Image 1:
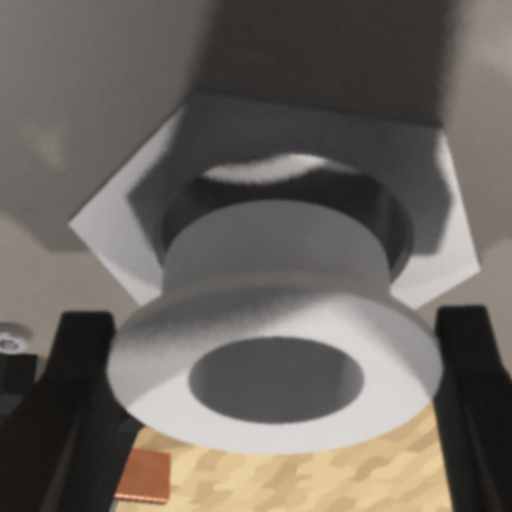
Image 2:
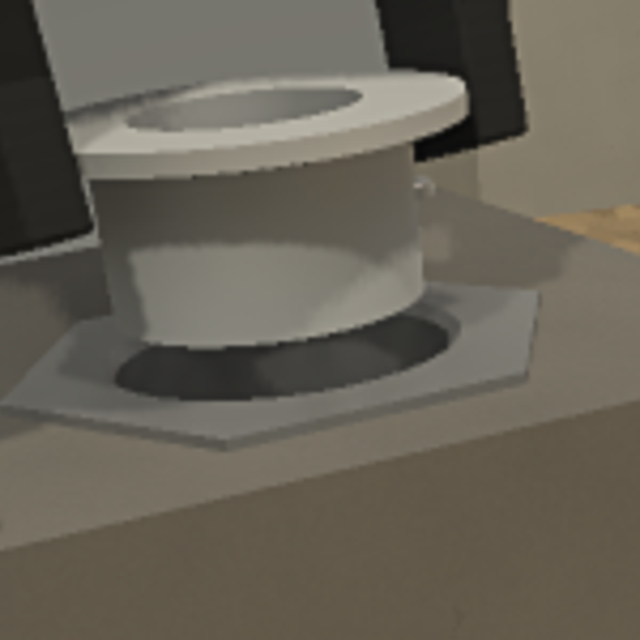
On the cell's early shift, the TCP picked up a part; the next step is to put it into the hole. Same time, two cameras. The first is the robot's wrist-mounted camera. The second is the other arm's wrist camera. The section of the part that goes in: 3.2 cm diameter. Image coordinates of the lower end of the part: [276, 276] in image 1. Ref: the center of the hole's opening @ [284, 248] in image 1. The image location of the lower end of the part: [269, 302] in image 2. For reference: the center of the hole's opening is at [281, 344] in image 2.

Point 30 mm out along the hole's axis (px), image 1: [285, 435]
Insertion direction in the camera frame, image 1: [-0.03, -0.81, 0.58]
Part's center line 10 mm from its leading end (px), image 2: [255, 196]
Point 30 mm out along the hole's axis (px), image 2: [237, 14]
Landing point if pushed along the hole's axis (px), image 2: [276, 348]
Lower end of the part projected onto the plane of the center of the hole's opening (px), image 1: [277, 251]
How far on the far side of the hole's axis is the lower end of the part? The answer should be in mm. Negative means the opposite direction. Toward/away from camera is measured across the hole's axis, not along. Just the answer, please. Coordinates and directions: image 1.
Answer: 0.7
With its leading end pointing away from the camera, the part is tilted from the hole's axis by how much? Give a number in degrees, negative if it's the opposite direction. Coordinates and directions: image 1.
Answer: 0
